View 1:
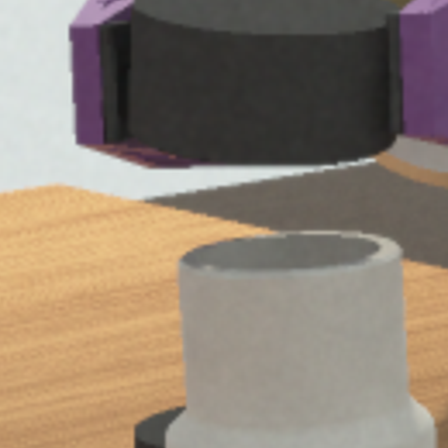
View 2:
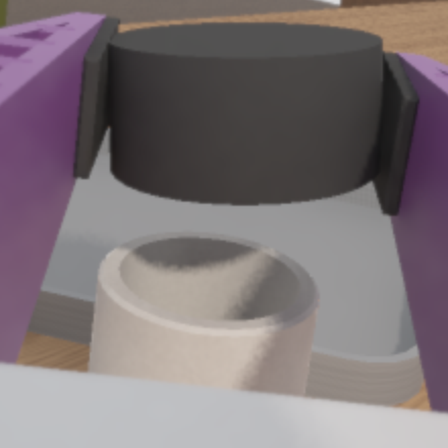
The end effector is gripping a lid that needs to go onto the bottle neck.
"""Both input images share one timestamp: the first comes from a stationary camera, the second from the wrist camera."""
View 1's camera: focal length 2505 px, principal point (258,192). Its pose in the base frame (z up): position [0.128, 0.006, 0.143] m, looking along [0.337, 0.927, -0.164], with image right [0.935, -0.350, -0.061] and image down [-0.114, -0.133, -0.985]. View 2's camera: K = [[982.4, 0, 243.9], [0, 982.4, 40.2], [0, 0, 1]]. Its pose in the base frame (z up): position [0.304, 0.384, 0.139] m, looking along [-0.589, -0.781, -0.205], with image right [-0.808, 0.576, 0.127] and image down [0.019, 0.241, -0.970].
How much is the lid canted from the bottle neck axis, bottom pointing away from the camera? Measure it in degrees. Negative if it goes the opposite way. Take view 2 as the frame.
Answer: -4
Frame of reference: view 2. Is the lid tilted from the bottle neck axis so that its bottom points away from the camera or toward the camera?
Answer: Toward
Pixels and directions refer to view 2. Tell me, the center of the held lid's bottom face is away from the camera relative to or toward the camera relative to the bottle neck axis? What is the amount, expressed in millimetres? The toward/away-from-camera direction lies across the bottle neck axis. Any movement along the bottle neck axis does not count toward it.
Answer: Away, 0.1 mm
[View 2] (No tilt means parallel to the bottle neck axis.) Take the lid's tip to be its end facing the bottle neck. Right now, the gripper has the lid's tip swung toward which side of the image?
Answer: Right
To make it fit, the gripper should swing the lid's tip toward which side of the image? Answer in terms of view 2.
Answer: Left
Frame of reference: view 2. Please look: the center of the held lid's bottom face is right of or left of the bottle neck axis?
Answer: Right
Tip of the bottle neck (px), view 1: (288,251)
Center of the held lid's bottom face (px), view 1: (262,133)
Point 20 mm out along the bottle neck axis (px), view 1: (279,91)
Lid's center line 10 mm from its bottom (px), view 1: (265,54)
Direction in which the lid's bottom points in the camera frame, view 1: [-0.04, 0.96, 0.27]
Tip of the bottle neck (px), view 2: (210,275)
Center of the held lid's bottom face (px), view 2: (244,166)
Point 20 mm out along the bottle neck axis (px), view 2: (230,124)
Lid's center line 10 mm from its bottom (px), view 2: (245,85)
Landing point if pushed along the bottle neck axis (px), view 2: (229,277)
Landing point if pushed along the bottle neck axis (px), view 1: (269,252)
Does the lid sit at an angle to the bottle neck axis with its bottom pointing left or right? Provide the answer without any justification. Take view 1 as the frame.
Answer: Left
